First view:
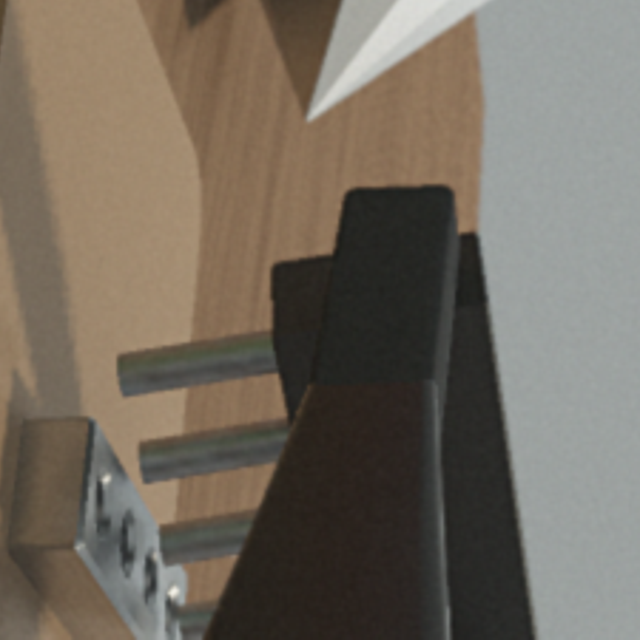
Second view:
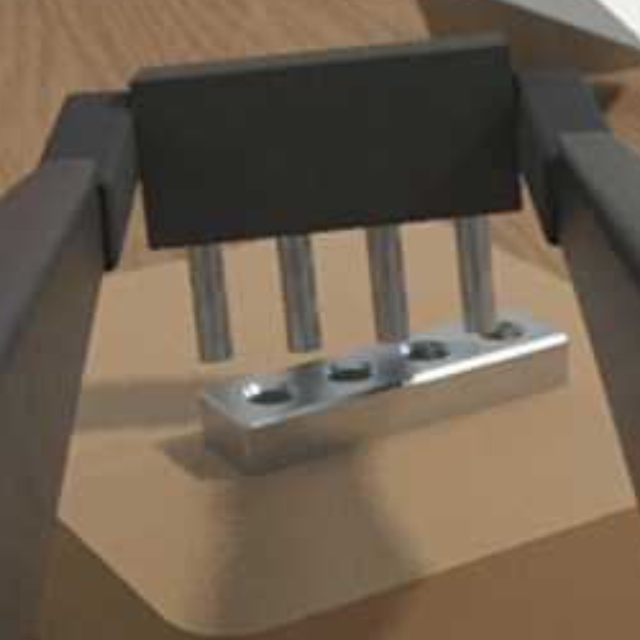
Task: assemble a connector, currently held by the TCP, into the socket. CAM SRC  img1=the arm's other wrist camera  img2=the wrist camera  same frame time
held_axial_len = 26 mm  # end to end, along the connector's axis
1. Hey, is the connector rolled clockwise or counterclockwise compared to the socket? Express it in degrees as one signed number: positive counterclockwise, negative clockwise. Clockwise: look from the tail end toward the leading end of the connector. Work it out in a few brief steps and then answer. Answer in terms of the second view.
Across its leading end, its midline runs from (201, 360) to (496, 328)
Matched to the socket, that would run from (215, 376) to (473, 313)
So it's rolled about 29° clockwise
Answer: -29
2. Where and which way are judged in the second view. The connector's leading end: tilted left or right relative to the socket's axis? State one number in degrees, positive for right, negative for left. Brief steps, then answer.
Leading end at (349, 344)
20 mm back along its center line: (326, 126)
If it were straight, that would be at (338, 131)
The difference has a component of 12.1 px left
At about 11.34 px/mm, that's 12.1 / 11.34 = 1.1 mm
Its tail end leans asin(1.1 / 20) = 3° that way, so its leading end points right
Answer: 3
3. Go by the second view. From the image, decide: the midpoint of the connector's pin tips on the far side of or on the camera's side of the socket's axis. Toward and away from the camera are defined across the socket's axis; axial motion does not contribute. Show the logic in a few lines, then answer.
The second view: leading end at (349, 344), socket at (388, 361)
The first view: leading end at (152, 504), socket at (139, 561)
Let g be the gap along the axis, d the offset away from the second view's camera, and s the offset to the right in the second view
s ≈ -3.4 mm
In the second view it looks 1.7 mm out along the axis: 0.92 g + 0.38 d = 1.7
In the first view it looks -4.0 mm across the axis (down is positive): -0.66 d + 0.75 s = -4.0
Solving: g = 0.9 mm, d = 2.2 mm
Answer: far side
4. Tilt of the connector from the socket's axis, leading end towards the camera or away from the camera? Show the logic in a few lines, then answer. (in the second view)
If it were straight, the connector would be seen about 68° from end-on
It's seen about 76° from end-on
Its tail end leans 76 - 68 = 8° away from the camera, so its leading end points towards the camera
Answer: towards
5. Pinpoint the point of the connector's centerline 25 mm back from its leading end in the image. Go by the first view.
(491, 448)
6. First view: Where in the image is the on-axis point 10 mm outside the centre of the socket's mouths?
(277, 556)
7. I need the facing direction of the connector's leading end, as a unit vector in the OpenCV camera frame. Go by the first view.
[-0.98, 0.14, -0.11]
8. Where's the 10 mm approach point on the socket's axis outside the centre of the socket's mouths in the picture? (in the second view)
(383, 256)
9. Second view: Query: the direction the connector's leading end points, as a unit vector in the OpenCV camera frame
[0.09, 0.98, 0.15]
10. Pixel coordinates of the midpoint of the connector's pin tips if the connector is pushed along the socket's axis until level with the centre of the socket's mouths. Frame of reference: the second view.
(349, 354)
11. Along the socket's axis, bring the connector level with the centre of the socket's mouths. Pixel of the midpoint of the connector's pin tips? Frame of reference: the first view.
(138, 505)
